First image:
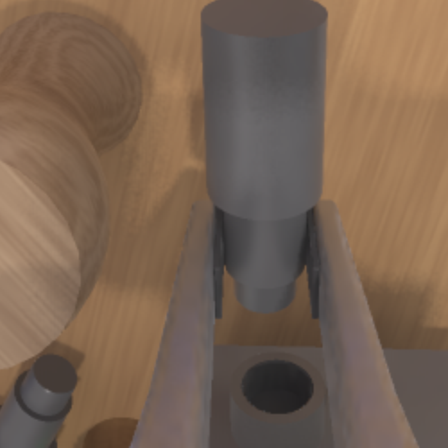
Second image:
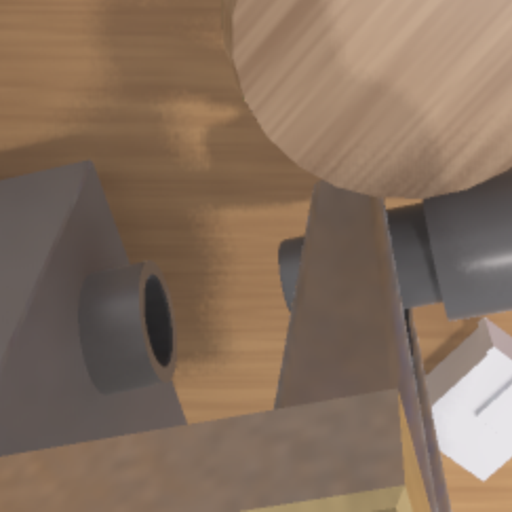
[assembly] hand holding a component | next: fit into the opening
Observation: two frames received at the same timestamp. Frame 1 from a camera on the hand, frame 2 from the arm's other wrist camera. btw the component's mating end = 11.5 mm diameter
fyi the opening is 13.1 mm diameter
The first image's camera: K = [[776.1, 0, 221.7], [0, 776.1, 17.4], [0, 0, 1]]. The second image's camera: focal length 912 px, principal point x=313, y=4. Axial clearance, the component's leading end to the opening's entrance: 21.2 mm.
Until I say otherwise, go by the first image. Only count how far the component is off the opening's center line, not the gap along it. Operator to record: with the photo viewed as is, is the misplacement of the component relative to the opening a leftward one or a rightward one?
Leftward
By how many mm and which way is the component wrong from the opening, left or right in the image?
2.3 mm left
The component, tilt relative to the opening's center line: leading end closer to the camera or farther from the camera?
Farther
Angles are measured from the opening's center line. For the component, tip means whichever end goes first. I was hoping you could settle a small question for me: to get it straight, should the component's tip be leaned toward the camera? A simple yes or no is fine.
Yes
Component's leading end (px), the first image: x=264, y=292
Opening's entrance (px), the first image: x=277, y=385
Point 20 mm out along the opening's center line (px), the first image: x=277, y=297
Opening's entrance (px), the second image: x=158, y=320
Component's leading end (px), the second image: x=287, y=278
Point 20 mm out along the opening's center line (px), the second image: x=283, y=292
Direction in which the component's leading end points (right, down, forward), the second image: [-0.97, 0.21, 0.12]
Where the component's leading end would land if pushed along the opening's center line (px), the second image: x=154, y=307
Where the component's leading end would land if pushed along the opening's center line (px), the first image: x=265, y=385
